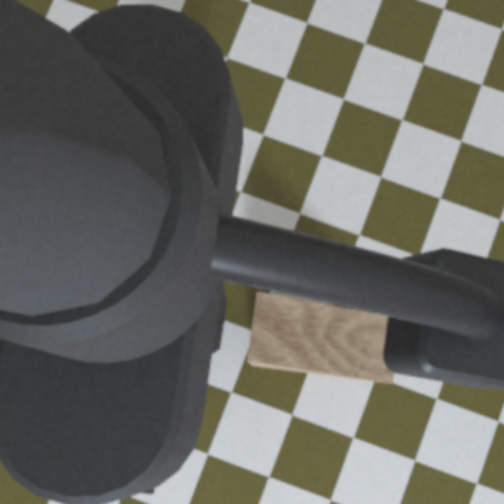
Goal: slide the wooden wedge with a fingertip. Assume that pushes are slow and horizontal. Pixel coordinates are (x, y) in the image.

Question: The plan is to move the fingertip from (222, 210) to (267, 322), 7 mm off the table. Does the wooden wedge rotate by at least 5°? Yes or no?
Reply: Yes
